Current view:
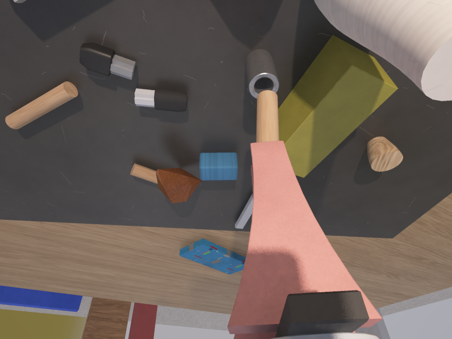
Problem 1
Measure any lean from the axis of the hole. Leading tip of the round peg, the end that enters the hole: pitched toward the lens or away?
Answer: Toward the lens

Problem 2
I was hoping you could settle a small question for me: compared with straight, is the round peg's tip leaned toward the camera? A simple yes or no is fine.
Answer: Yes

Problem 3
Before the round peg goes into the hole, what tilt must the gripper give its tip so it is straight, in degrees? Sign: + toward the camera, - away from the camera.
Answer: -7.4°

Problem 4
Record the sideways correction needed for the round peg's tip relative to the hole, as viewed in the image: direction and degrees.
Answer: Left, 8.2°

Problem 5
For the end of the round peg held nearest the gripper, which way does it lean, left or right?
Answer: left

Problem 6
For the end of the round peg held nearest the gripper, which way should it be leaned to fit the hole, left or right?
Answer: right

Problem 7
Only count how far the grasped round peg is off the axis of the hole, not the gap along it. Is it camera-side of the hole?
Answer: Yes.

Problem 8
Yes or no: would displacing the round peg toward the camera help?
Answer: No

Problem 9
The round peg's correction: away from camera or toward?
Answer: Away from the camera.
